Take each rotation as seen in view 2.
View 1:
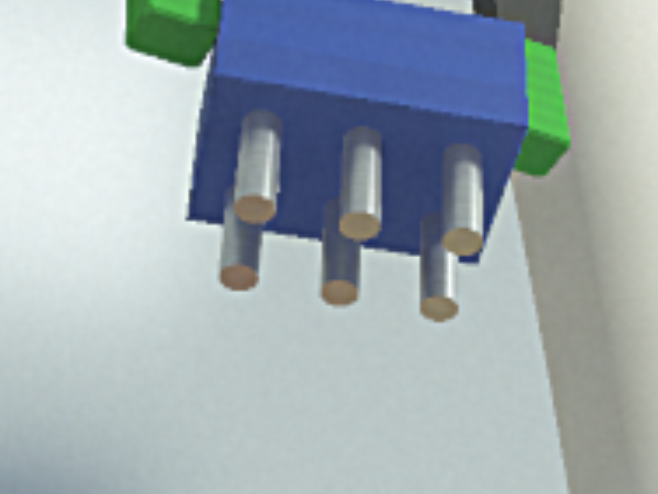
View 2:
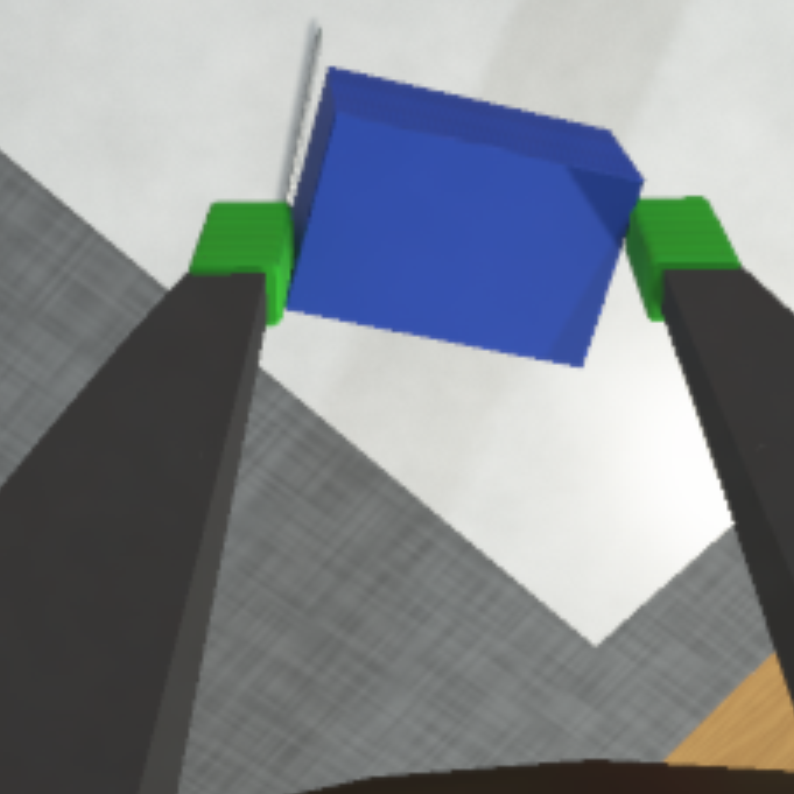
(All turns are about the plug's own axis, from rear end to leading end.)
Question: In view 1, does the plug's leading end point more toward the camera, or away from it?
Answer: toward
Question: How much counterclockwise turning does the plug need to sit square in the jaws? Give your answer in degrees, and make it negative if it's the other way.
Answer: 16
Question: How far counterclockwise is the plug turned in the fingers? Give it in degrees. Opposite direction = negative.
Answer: -16
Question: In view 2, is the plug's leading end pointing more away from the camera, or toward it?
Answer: away
